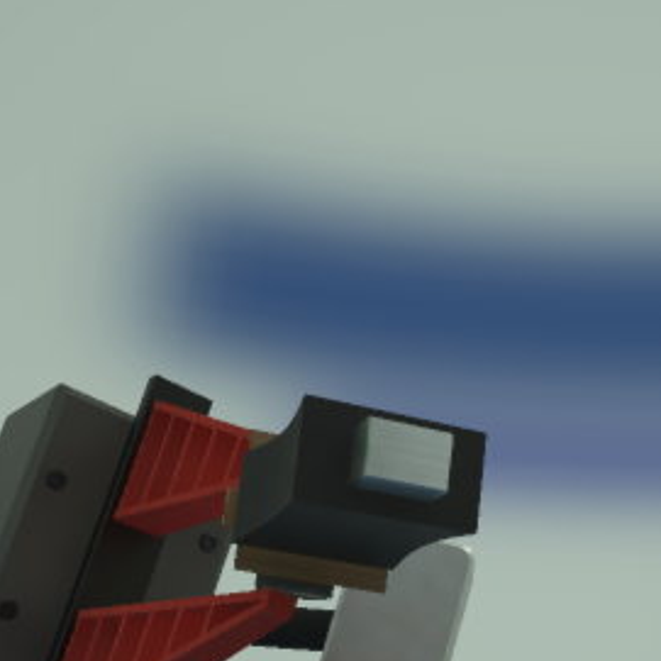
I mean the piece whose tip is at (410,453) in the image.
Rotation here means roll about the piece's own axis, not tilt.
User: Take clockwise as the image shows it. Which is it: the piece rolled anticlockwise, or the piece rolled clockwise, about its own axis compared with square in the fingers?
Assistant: Anticlockwise
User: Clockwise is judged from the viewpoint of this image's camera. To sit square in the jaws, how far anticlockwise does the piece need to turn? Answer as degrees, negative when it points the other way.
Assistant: -11
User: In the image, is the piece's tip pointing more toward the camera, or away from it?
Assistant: Toward
